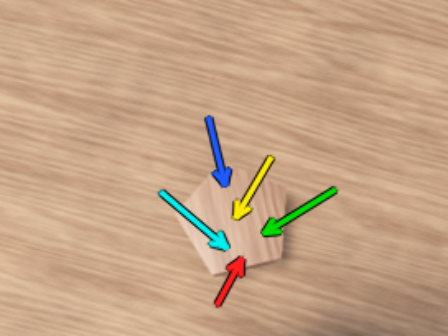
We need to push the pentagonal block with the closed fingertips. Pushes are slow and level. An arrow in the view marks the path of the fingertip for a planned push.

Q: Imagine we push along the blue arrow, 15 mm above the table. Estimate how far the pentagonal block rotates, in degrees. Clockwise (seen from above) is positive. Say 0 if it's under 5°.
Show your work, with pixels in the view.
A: The push goes from (208, 118) to (224, 184).
In the view, it goes mostly down.
The center of mass is at (235, 223).
The push's line passes through the center of mass.
Pushing down, through the center of mass, slides it with almost no turn.
Answer: 0
